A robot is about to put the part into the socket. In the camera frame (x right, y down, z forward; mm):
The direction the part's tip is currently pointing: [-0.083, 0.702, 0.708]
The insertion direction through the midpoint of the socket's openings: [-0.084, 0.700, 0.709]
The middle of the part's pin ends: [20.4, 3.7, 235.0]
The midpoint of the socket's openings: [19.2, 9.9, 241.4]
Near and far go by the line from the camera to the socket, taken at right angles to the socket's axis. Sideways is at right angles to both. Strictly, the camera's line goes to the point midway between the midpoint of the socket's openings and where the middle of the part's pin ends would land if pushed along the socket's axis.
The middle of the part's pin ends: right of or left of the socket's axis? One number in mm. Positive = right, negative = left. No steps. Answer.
0.4
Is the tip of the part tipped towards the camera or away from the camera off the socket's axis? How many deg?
0°
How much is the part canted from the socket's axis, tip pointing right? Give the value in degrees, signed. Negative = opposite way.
0
